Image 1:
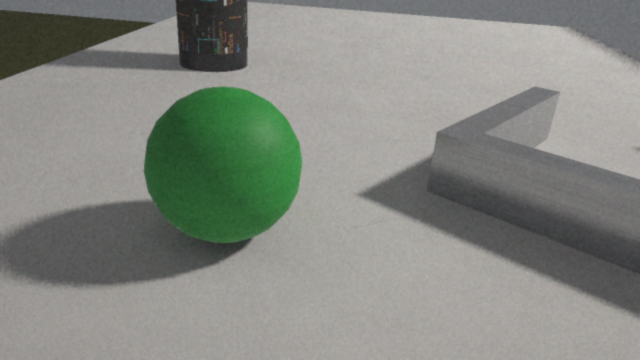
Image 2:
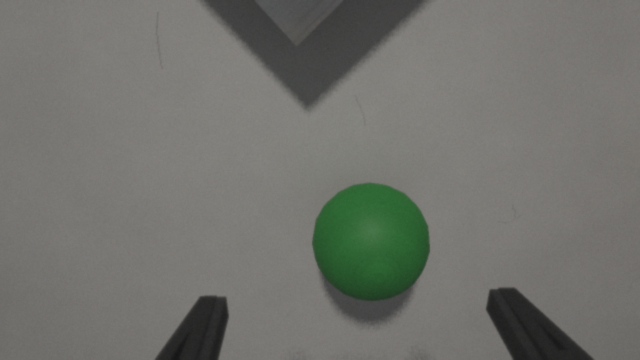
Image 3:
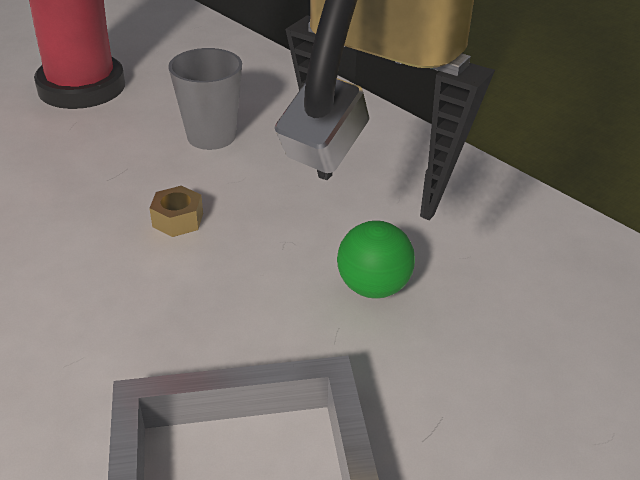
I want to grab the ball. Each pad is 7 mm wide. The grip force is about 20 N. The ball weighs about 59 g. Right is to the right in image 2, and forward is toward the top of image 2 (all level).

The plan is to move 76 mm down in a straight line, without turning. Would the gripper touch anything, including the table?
No.
